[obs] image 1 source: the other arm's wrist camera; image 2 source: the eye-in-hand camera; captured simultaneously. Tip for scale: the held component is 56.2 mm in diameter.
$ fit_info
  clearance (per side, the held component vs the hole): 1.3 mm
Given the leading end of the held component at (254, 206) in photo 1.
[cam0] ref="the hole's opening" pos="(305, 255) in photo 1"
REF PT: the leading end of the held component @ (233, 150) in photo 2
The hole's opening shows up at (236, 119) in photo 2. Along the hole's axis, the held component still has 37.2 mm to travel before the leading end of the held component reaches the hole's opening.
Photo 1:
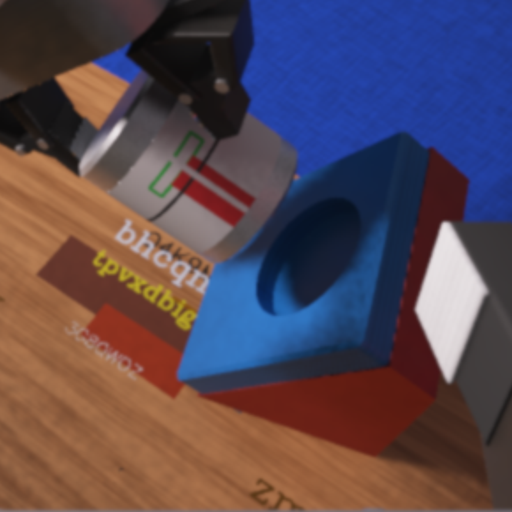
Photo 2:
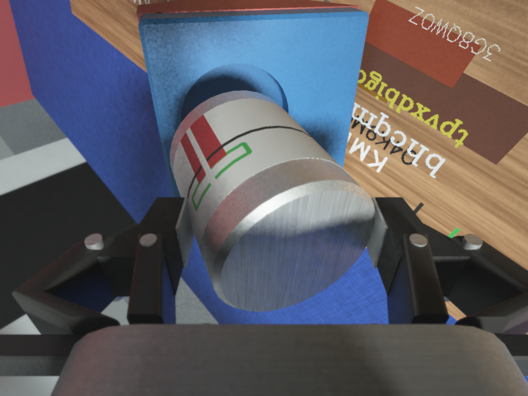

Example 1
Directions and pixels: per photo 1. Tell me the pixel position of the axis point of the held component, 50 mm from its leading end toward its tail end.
(151, 135)
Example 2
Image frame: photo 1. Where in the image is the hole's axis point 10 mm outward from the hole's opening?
(288, 243)
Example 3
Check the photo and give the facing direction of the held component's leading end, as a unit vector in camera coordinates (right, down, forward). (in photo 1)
[0.82, 0.54, 0.18]
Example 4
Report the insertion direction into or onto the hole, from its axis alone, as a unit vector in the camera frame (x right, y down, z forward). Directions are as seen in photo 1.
[0.78, 0.54, 0.33]
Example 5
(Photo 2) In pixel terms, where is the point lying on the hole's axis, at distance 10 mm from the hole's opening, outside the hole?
(240, 127)
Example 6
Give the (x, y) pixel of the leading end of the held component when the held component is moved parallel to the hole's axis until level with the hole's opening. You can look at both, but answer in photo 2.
(220, 117)
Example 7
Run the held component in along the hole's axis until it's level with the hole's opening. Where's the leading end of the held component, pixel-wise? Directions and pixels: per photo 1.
(319, 255)
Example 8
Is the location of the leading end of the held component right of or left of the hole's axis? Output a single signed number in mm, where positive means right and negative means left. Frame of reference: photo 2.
-7
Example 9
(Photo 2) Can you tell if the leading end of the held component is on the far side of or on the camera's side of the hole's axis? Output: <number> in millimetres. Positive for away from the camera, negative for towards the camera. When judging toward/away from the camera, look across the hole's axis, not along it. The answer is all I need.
-5
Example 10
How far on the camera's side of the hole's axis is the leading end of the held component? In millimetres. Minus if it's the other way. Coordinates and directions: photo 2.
5
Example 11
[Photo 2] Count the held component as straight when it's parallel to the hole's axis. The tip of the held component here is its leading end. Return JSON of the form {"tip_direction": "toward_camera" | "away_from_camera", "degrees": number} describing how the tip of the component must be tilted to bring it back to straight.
{"tip_direction": "away_from_camera", "degrees": 6}
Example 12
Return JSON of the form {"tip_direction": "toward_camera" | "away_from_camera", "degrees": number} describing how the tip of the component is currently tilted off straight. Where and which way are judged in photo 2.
{"tip_direction": "toward_camera", "degrees": 6}
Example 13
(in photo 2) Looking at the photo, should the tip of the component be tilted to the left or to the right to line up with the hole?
To the right.
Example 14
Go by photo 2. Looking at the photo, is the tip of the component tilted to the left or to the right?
To the left.
